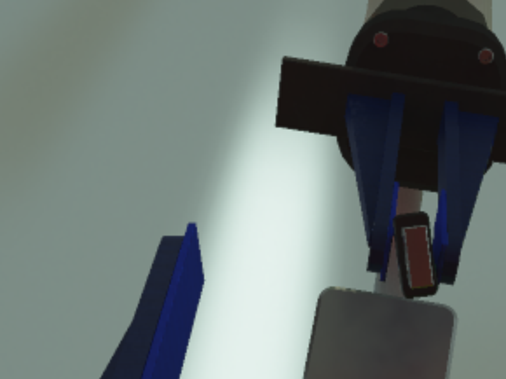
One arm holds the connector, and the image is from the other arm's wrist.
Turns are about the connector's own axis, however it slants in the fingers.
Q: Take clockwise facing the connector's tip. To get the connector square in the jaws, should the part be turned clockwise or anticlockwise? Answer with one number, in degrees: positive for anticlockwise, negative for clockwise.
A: -17

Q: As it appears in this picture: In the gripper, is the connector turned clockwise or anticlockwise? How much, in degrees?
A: Anticlockwise, 17°

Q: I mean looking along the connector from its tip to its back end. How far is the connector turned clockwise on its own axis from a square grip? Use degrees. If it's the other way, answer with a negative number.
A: -17

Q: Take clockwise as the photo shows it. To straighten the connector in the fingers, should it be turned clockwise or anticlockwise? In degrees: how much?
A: Clockwise, 17°
